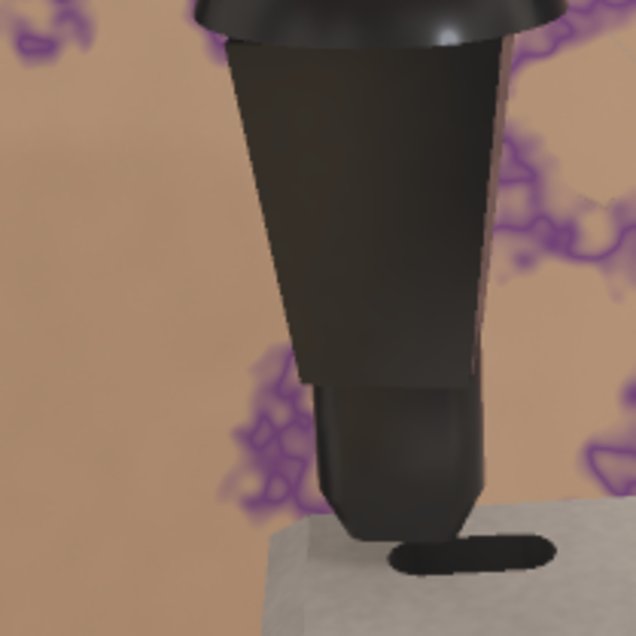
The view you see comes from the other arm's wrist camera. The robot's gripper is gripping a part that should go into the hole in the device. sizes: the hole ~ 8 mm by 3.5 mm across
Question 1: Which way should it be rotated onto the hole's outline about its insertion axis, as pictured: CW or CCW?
CCW
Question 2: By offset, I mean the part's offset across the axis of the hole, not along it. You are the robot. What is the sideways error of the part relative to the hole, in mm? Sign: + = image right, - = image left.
-3.2 mm
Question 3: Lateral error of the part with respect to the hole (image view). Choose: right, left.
Left
